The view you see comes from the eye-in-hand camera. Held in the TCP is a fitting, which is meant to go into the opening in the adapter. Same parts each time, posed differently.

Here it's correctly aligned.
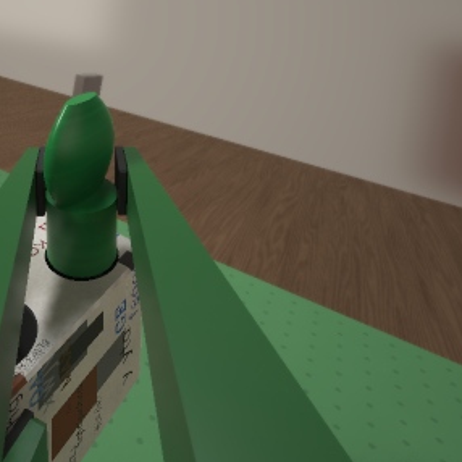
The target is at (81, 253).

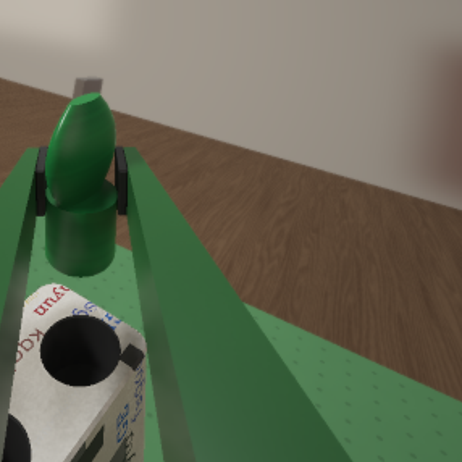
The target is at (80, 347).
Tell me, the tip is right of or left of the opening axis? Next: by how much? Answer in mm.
0.0 mm
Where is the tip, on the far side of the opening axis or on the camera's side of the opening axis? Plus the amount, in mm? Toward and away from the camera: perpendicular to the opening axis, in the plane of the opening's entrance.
far side, 13.4 mm
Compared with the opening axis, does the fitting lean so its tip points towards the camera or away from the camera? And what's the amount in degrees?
away, 0.2 degrees

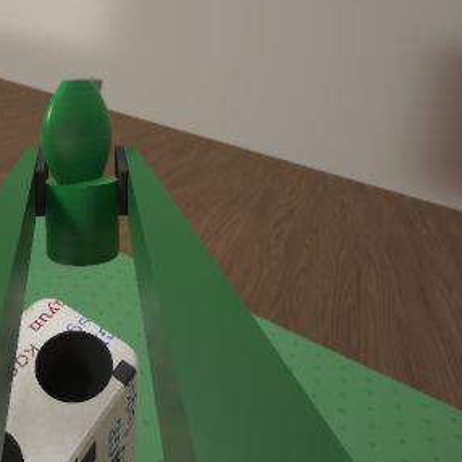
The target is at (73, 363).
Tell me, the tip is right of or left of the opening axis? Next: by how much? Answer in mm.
right, 2.7 mm
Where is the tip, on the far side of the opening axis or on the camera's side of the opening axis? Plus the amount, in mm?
far side, 4.6 mm
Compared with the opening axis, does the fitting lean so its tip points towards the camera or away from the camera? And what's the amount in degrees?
towards, 20.4 degrees

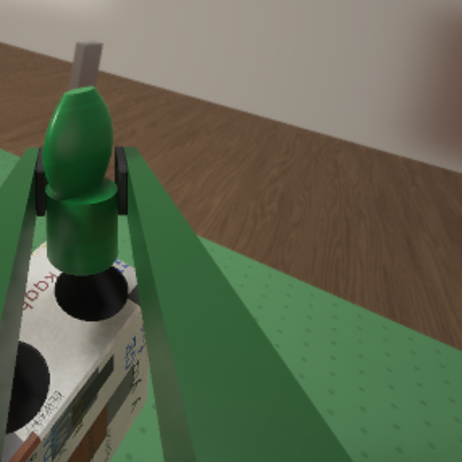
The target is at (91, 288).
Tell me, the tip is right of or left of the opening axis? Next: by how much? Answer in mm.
left, 2.5 mm
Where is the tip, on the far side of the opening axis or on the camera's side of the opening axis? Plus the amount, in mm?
camera's side, 0.1 mm
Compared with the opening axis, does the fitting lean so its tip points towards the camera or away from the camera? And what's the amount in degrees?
towards, 11.7 degrees

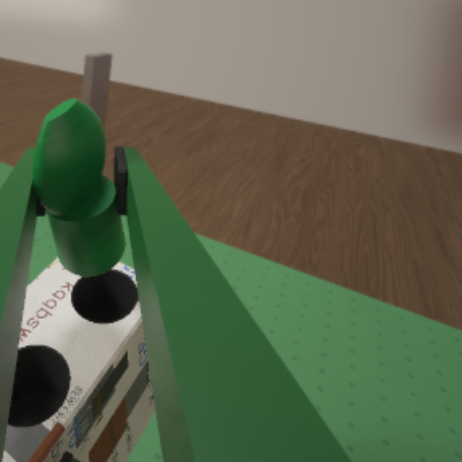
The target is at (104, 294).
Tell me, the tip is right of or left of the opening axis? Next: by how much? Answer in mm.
left, 2.5 mm
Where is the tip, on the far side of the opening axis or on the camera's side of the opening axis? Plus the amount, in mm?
camera's side, 6.0 mm
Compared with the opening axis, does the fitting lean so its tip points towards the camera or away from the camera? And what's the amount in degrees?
away, 3.9 degrees

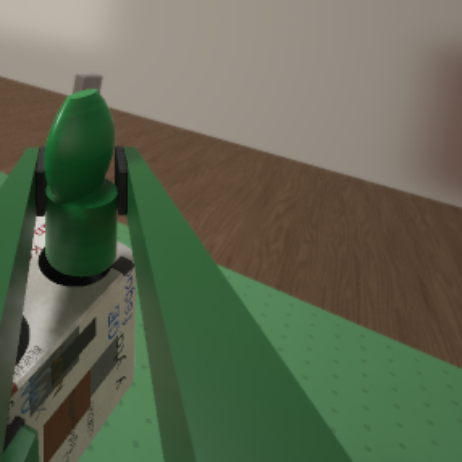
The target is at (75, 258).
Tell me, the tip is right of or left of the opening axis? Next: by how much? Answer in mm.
right, 1.6 mm
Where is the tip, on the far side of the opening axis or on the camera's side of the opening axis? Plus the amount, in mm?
camera's side, 1.4 mm
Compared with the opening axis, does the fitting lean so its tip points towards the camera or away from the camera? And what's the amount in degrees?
towards, 4.0 degrees

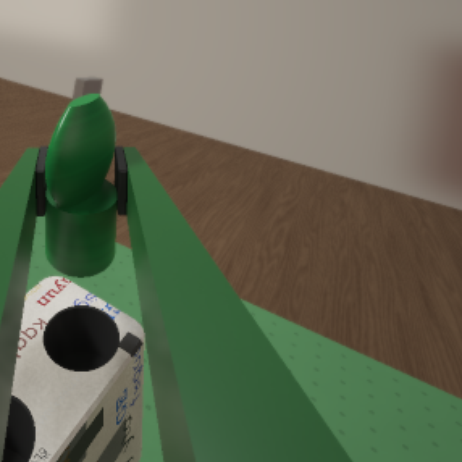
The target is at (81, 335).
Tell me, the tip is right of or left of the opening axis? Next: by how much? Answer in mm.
left, 0.3 mm
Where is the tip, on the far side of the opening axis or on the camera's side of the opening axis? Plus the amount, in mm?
far side, 7.8 mm
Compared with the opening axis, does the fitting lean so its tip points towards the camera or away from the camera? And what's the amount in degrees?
away, 1.0 degrees

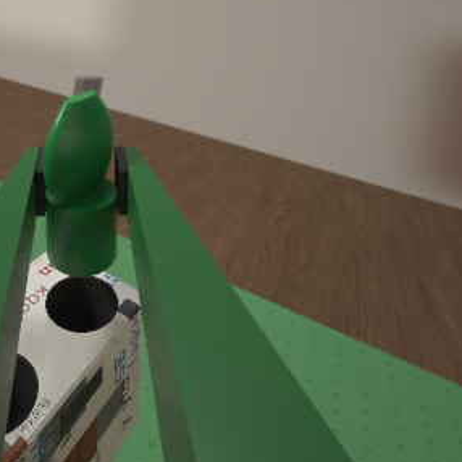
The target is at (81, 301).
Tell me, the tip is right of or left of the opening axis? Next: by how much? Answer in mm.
right, 0.1 mm
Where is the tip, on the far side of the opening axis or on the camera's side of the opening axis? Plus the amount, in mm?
0.0 mm
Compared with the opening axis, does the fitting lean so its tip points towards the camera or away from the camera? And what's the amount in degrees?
towards, 1.5 degrees
